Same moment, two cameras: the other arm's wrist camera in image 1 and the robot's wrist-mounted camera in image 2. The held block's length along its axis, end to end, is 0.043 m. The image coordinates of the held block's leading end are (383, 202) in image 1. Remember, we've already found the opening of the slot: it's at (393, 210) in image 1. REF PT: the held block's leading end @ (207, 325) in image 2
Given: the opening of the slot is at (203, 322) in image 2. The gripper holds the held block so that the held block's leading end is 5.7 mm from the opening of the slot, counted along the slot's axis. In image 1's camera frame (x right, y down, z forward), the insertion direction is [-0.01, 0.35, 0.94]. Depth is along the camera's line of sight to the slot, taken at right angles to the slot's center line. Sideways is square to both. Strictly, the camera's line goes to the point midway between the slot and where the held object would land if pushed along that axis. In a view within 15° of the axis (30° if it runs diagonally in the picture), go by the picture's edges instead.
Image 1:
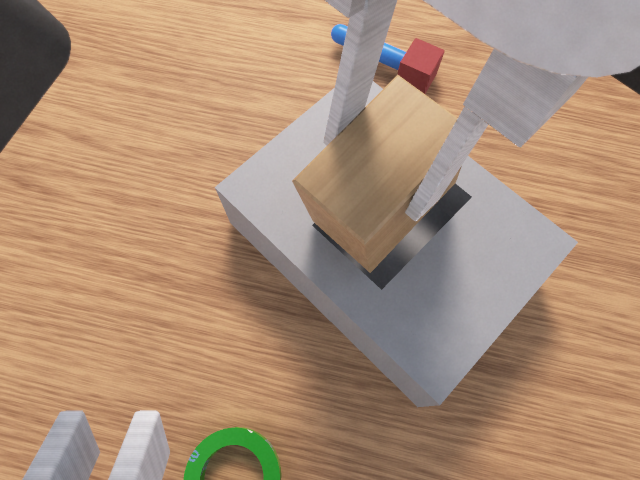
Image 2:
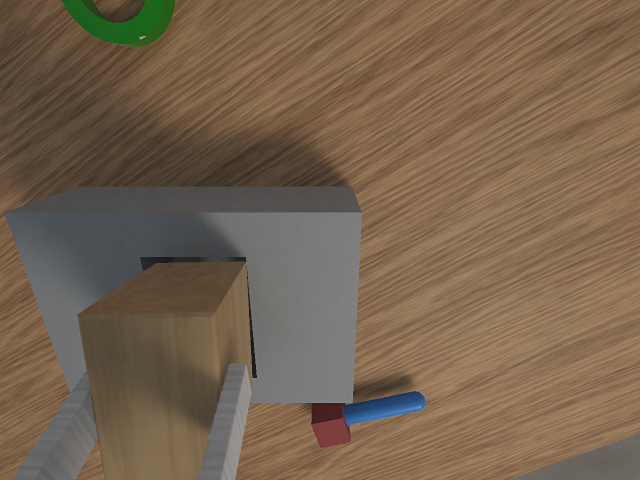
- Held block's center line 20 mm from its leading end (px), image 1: (382, 183)
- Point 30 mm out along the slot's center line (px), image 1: (406, 174)
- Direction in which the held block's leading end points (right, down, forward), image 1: [0.14, 0.26, 0.95]
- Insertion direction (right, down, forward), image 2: [0.00, -0.38, 0.93]
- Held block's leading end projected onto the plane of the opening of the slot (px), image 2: (212, 316)
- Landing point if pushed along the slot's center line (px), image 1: (381, 209)
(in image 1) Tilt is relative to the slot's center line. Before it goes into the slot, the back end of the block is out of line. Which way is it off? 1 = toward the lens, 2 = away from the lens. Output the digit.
1
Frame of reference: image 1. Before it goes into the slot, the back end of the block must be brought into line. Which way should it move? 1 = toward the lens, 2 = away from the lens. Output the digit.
2
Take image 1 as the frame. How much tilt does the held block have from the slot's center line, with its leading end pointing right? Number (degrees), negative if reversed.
6
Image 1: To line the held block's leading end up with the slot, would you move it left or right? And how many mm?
5 mm right
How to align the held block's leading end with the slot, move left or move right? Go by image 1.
Right
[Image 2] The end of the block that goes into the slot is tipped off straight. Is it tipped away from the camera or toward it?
away
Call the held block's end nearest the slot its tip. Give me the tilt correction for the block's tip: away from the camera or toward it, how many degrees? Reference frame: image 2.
Toward the camera, 10°
